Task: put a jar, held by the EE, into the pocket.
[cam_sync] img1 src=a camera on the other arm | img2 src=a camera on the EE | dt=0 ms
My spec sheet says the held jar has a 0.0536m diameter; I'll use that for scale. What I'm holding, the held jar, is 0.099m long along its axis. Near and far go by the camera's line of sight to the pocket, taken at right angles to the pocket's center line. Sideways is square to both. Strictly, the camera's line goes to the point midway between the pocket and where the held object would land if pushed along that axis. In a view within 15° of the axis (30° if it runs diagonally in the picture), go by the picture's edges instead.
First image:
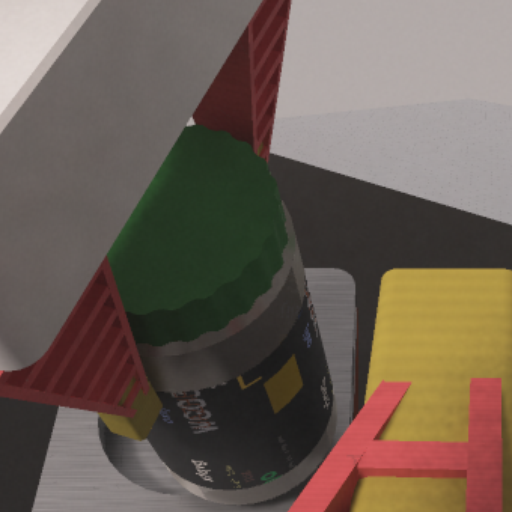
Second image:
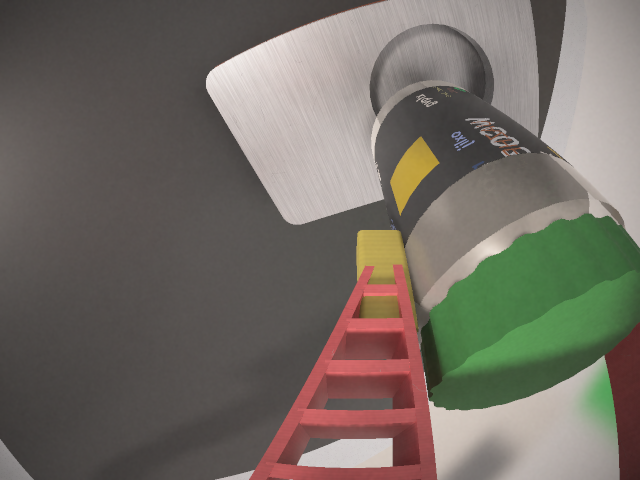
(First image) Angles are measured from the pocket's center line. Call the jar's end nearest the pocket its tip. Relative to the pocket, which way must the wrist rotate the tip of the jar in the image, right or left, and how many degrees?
Left, 4 degrees
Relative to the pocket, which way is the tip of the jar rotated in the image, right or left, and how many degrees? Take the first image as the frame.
Right, 4 degrees
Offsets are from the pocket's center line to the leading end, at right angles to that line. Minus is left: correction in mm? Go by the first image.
-14 mm
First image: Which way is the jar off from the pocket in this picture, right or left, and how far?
Right, 14 mm
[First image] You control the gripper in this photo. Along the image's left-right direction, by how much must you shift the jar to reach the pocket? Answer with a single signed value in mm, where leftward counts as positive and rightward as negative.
+14 mm
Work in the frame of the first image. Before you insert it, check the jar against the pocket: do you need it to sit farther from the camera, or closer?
Farther
